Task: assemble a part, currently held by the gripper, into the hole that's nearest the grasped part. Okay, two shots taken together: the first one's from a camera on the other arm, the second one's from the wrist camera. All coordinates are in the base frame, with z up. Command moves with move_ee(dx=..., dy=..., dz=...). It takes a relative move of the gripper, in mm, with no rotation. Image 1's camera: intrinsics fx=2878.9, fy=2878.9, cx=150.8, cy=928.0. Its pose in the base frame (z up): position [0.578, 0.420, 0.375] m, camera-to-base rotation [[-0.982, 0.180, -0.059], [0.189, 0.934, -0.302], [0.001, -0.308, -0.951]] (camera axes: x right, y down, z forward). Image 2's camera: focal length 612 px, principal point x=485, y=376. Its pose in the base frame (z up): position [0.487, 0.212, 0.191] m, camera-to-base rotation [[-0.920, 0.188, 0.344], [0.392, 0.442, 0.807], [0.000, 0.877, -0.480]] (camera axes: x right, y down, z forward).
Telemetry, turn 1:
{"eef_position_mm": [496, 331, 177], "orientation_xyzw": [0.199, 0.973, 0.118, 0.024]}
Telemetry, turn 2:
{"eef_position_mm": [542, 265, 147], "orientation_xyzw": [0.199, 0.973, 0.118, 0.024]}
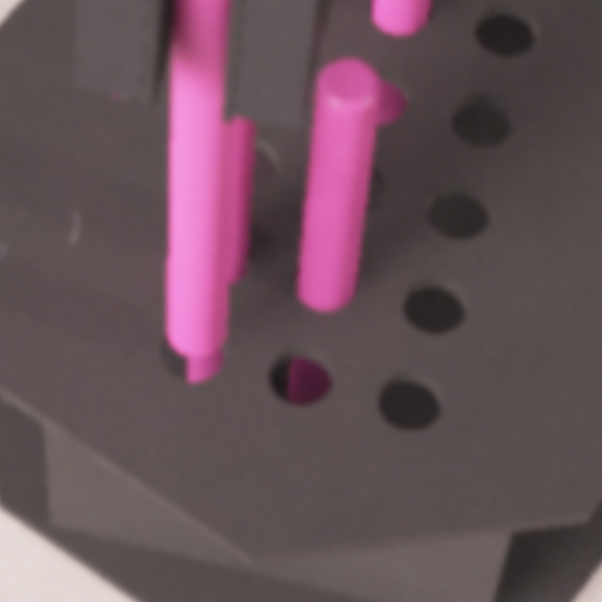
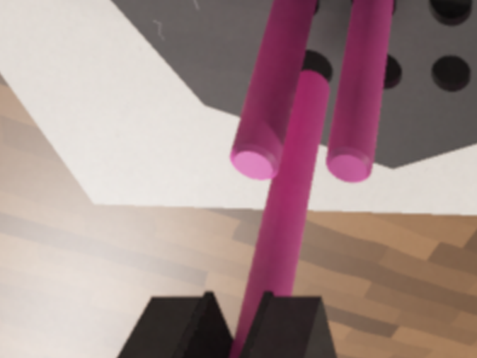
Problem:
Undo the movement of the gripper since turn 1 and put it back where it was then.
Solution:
move_ee(dx=-46, dy=66, dz=30)

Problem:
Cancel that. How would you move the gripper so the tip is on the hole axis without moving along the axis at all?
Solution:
move_ee(dx=0, dy=0, dz=0)
